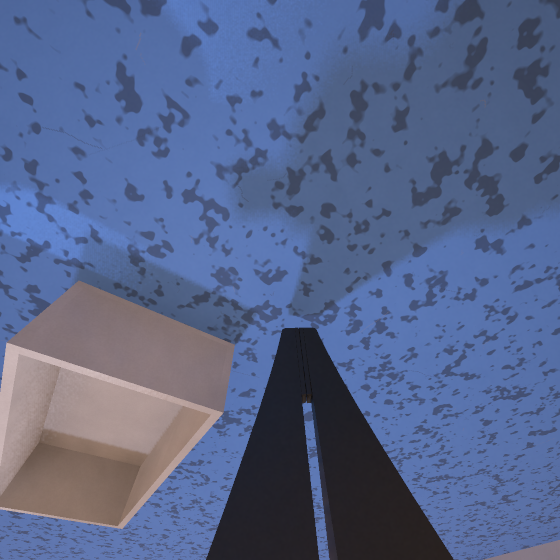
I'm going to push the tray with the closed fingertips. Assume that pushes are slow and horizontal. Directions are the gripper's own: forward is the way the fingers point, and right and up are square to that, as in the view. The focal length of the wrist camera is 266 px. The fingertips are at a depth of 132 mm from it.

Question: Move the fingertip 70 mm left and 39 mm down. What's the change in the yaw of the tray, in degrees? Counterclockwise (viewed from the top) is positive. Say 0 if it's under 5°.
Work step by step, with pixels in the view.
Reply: The push goes from (298, 330) to (175, 385).
In the view, it goes mostly left.
The center of mass is at (109, 419). Projected to the push's height, it's at (114, 411).
The push's line passes through the center of mass.
Pushing left, through the center of mass, slides it with almost no turn.
Answer: 0
